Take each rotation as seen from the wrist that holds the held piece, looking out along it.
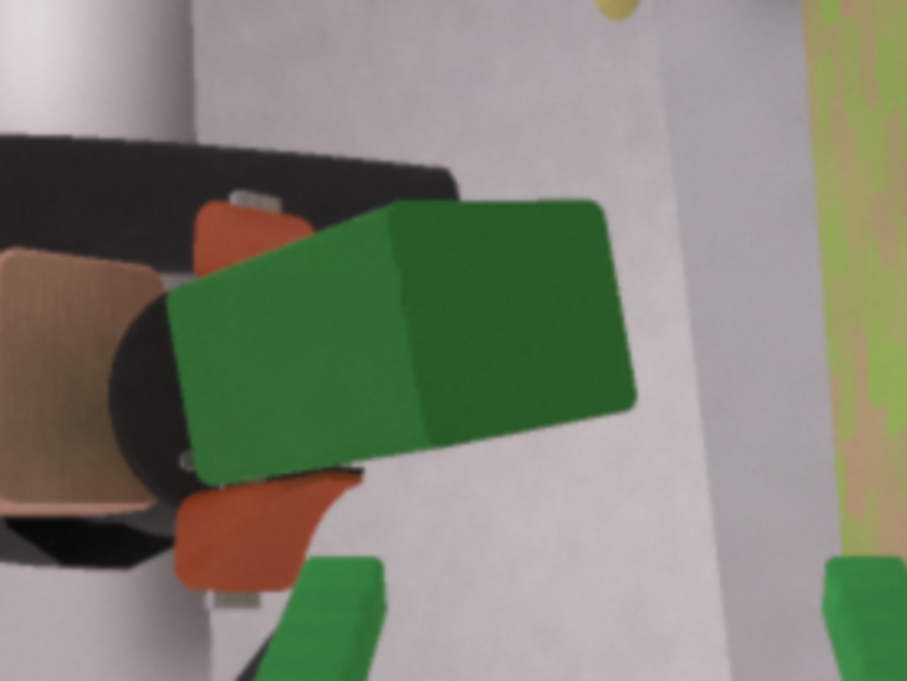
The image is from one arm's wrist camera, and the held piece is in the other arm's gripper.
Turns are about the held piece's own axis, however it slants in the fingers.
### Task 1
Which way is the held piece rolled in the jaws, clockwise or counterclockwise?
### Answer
Clockwise
